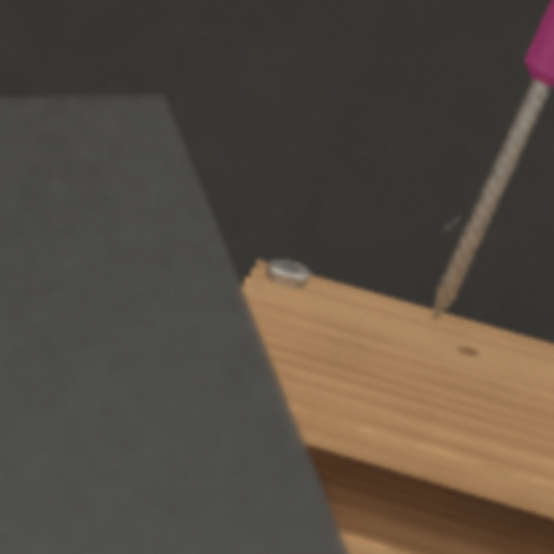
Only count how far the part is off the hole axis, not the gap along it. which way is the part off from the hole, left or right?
left
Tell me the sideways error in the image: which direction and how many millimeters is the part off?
Left, 6.0 mm
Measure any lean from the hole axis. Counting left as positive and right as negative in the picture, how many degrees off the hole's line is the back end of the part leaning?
-7.9°
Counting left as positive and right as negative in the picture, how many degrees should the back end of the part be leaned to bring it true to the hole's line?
7.9°
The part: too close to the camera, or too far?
Too far
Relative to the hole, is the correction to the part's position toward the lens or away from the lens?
Toward the lens
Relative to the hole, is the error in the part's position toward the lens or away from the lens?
Away from the lens
